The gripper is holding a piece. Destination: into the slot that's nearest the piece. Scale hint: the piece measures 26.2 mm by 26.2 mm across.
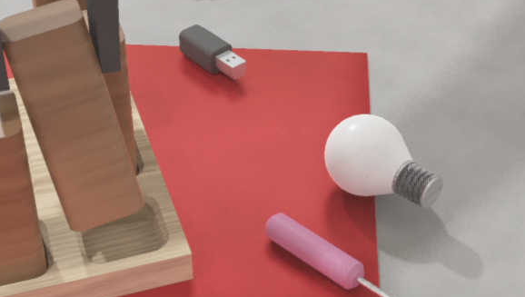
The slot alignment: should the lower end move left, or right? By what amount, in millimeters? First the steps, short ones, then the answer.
Lower end at (103, 204), slot at (120, 227)
Gap along the axis ≈ 14.7 mm
Pushed straight in, it lands at (107, 235)
Its miss has a component of 13.4 px left
Scale that way ≈ 2.86 px/mm
Offset = 13.4 / 2.86 = 4.7 mm
Final answer: 4.7 mm right
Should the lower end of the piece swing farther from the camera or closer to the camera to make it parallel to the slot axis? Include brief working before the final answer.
If it were straight, the piece would be seen about 48° from end-on
It's seen about 61° from end-on
Its back end leans 61 - 48 = 13° farther from the camera, so its lower end points closer to the camera
Final answer: farther
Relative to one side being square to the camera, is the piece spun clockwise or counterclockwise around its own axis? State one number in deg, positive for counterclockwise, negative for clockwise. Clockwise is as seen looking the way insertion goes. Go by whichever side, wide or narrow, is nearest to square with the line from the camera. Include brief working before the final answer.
Across its lower end, its midline runs from (66, 217) to (140, 191)
Square to the camera, that would run from (67, 217) to (140, 191)
So it's rolled about 1° clockwise
Final answer: -1
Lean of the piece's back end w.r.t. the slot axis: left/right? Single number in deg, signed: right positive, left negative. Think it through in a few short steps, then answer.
Lower end at (103, 204)
50 mm back along its center line: (59, 76)
If it were straight, that would be at (89, 86)
The difference has a component of 29.3 px left
At about 3.2 px/mm, that's 29.3 / 3.2 = 9.2 mm
Its back end leans asin(9.2 / 50) = 11° that way, so its lower end points right
Final answer: -11
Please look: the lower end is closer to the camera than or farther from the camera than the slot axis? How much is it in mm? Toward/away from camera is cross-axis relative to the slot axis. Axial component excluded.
3.2 mm closer
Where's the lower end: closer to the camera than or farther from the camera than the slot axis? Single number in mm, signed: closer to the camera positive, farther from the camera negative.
3.2
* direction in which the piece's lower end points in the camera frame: [0.20, 0.87, 0.45]
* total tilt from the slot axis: 16 deg
